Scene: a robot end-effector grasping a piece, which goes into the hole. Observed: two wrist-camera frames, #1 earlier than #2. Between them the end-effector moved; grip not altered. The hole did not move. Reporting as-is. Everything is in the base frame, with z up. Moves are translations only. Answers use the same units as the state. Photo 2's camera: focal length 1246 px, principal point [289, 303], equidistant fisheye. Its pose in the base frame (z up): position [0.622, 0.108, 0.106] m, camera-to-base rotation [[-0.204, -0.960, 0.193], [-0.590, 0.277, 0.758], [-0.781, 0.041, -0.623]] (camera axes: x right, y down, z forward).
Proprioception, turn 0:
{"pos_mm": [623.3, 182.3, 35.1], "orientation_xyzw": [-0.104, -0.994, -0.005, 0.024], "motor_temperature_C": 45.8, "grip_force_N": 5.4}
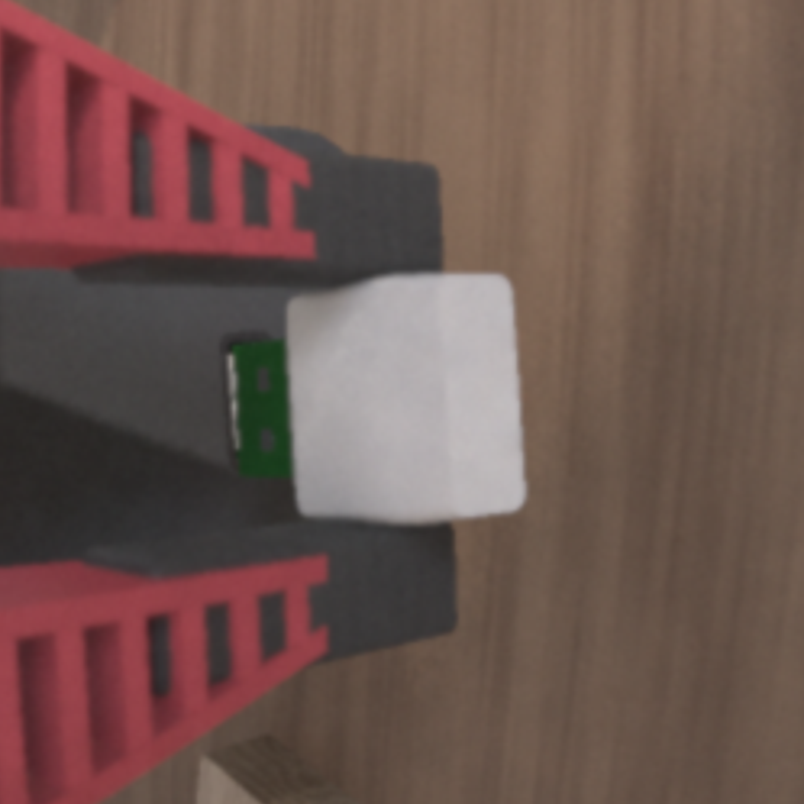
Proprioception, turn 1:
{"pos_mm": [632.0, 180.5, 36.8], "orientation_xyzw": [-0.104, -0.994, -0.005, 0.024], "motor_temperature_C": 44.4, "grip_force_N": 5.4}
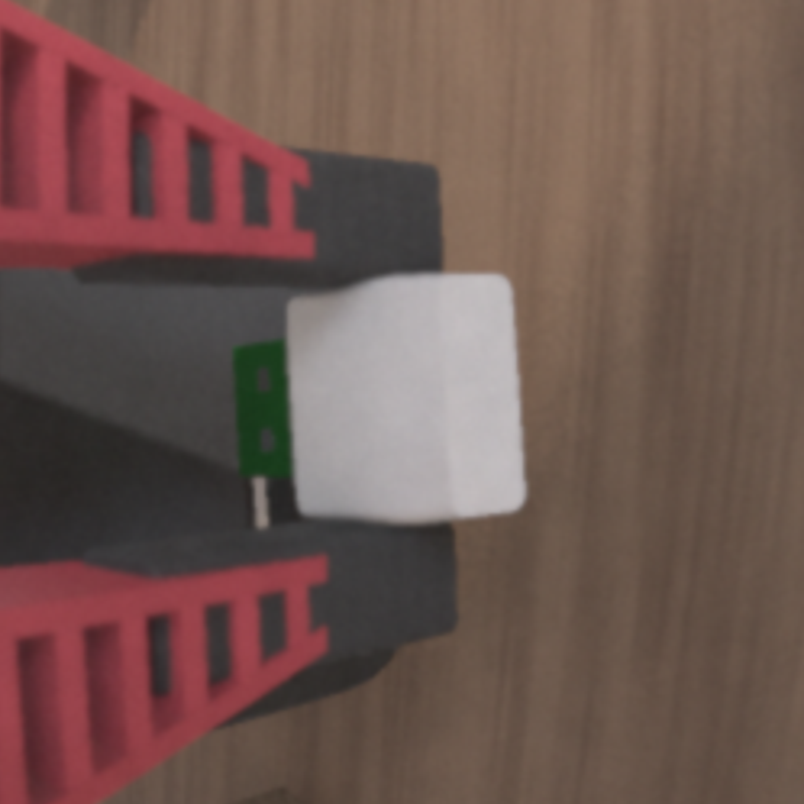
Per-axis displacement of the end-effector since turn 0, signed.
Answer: [8.7, -1.8, 1.7]

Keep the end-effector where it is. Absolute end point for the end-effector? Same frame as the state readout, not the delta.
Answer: [632.0, 180.5, 36.8]
